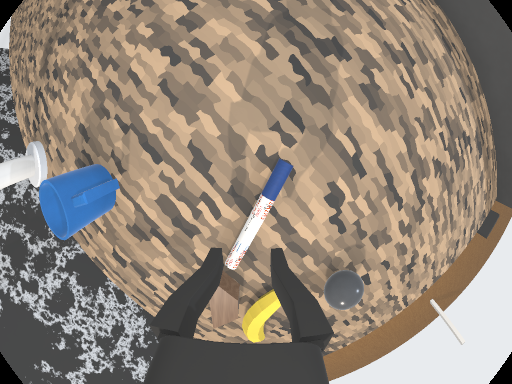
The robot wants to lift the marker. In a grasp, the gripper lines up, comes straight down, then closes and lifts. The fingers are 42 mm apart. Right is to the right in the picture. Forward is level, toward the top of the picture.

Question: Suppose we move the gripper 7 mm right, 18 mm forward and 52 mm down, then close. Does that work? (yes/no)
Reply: yes

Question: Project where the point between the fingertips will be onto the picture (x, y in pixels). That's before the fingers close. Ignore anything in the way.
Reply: (255, 215)

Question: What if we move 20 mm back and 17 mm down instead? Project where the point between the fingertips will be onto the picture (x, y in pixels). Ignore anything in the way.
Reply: (247, 263)

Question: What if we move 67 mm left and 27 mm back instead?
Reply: (180, 274)

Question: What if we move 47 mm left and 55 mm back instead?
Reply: (204, 295)
